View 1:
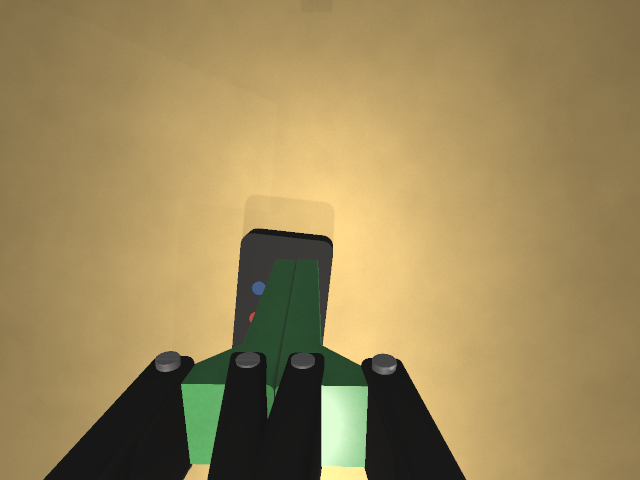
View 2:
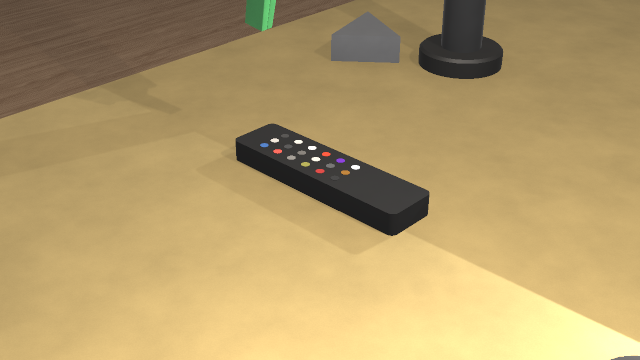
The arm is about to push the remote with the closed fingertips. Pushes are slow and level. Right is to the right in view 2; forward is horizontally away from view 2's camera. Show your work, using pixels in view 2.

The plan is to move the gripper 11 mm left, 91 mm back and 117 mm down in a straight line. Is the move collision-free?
Path of the gripper's tip: (258, 25) to (242, 206)
Height above the table: 110 mm to -7 mm
After 138 mm, a finger hits the table at (252, 198).
Answer: No.
